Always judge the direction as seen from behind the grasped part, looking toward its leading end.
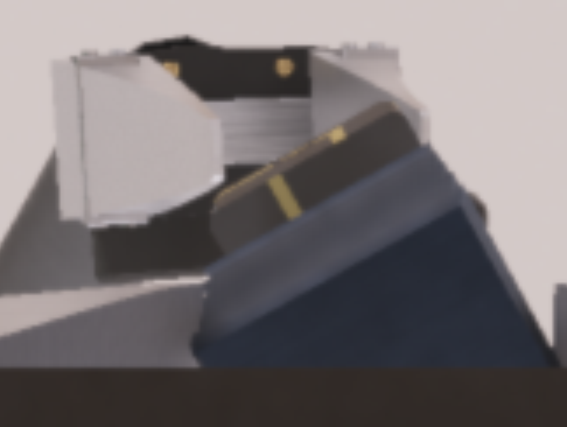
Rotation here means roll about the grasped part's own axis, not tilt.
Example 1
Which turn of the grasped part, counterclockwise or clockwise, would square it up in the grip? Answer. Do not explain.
clockwise
